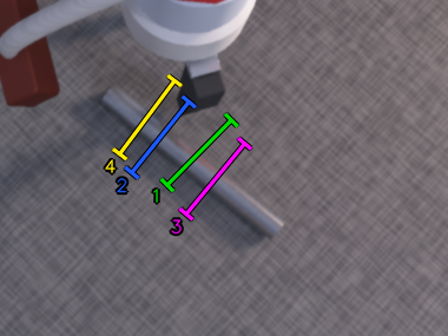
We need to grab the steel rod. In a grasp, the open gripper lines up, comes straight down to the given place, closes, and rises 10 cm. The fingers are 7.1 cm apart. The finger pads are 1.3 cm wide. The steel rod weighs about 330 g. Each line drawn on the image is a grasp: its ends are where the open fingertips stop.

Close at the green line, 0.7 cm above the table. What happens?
It's held firmly, and lifts cleanly.
